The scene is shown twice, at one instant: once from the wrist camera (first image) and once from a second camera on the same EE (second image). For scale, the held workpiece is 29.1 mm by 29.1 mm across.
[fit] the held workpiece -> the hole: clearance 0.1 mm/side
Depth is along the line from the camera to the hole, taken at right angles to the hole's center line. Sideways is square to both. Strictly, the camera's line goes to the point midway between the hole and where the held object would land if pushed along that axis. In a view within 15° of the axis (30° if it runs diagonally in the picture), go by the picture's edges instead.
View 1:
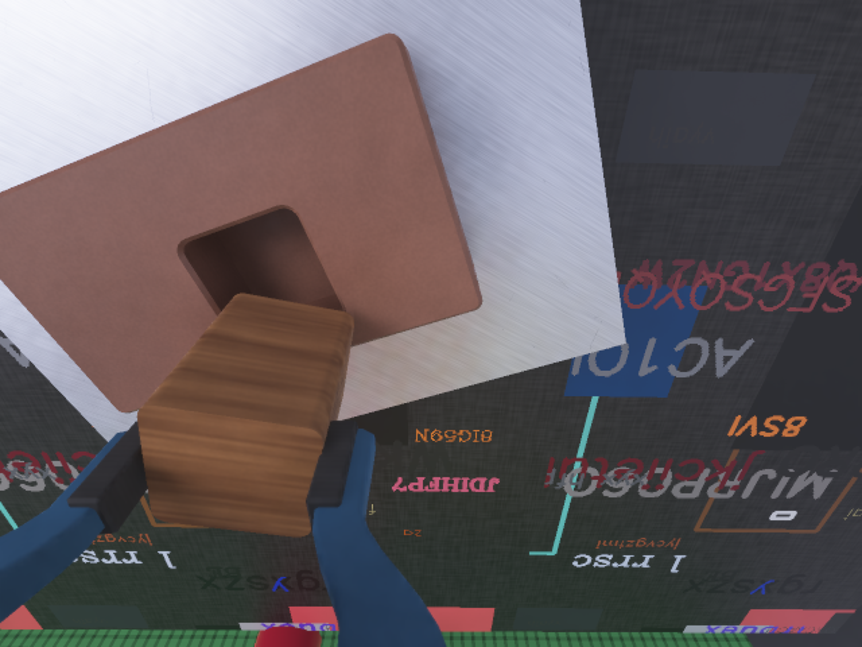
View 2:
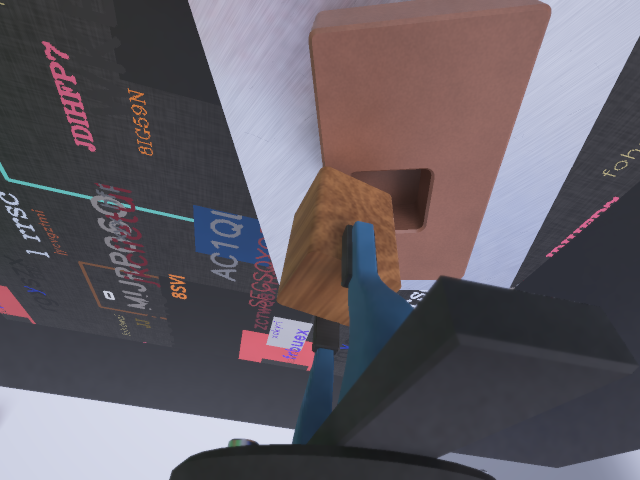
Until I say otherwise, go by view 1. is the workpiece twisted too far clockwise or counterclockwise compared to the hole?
clockwise
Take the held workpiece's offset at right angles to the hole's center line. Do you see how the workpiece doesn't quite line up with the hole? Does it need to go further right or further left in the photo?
It needs to go further left.
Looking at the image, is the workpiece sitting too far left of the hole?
No
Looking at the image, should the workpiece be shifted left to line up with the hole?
Yes
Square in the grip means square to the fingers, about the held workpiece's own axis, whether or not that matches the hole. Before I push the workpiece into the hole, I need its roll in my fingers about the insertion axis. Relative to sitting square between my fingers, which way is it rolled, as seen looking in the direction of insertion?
Clockwise
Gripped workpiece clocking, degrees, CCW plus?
-13°
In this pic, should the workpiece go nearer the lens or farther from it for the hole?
Nearer
